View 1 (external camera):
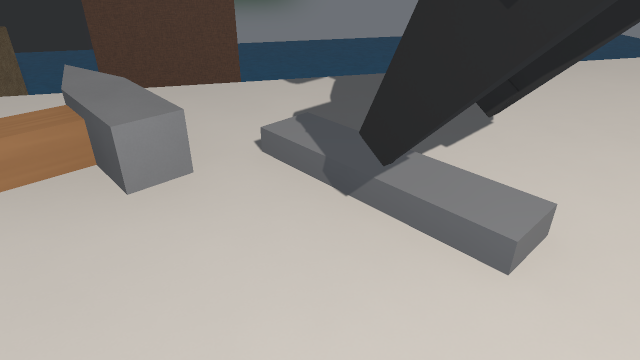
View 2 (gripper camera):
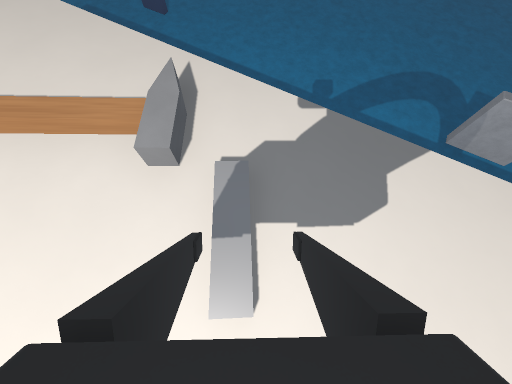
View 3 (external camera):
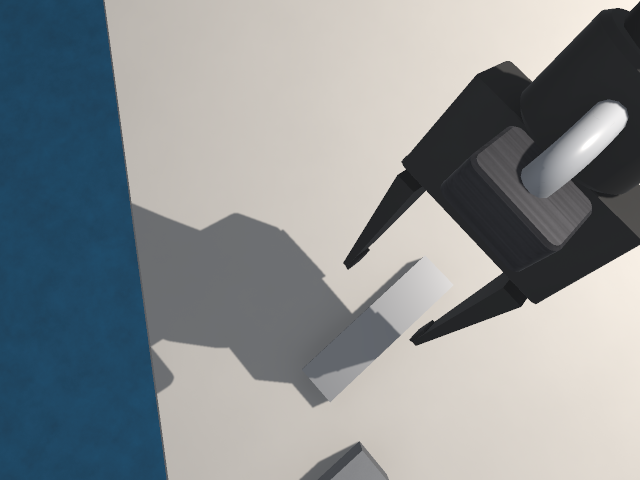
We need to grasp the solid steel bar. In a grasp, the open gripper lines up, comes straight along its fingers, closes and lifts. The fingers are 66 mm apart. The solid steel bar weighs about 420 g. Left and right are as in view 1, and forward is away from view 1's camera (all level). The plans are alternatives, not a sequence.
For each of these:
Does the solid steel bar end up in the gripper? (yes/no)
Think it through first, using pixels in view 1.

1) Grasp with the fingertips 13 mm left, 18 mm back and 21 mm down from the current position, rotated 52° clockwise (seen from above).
Open fingertips: (321, 185) and (494, 200)
Their height above the table: 8 mm
Way in: a finger hits the solid steel bar at (508, 206).
Answer: no

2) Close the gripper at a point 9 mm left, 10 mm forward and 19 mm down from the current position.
Open fingertips: (352, 180) and (446, 136)
Their height above the table: 11 mm
Way in: clear.
The fingers overlap it by 8 mm from their tips.
Width at the pads: 31 mm
Once gripped, the pads press on it head-on.
Weight: about 420 g
Center of mass: (382, 172)
The pads can hold that.
Answer: yes

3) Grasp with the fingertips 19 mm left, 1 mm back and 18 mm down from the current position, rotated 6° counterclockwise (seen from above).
Open fingertips: (334, 195) and (424, 141)
Their height above the table: 11 mm
Way in: clear.
The fingers overlap it by 7 mm from their tips.
Width at the pads: 32 mm
Once gripped, the pads press on it about 5° from head-on.
Weight: about 420 g
Center of mass: (382, 172)
The pads can hold that.
Answer: yes

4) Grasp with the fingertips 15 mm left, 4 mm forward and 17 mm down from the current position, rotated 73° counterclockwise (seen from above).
Open fingertips: (355, 131) and (443, 194)
Their height above the table: 12 mm
Way in: a finger hits the solid steel bar at (466, 188).
Answer: no

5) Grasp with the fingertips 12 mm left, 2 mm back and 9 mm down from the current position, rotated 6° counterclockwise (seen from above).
Open fingertips: (353, 175) and (441, 124)
Their height above the table: 20 mm
Way in: clear.
Between the pads: nothing. They close 4 mm short of it.
Answer: no

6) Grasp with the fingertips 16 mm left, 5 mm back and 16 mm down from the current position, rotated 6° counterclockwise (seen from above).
Open fingertips: (342, 197) and (432, 142)
Their height above the table: 13 mm
Way in: clear.
The fingers overlap it by 5 mm from their tips.
Width at the pads: 32 mm
Once gripped, the pads press on it about 10° from head-on.
Weight: about 420 g
Center of mass: (382, 172)
The pads can hold that.
Answer: yes
